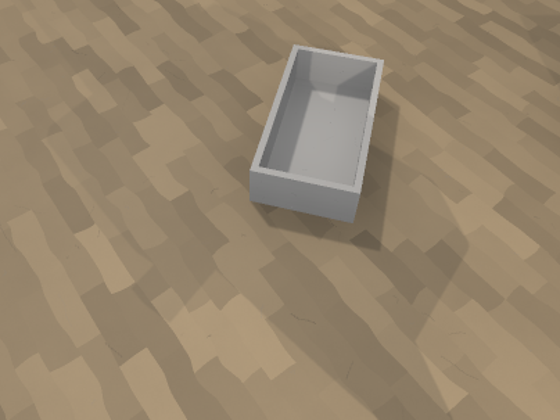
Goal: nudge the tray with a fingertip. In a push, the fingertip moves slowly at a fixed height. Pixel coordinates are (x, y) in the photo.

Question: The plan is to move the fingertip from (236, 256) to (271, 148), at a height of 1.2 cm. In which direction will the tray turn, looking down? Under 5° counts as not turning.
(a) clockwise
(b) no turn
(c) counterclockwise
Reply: a
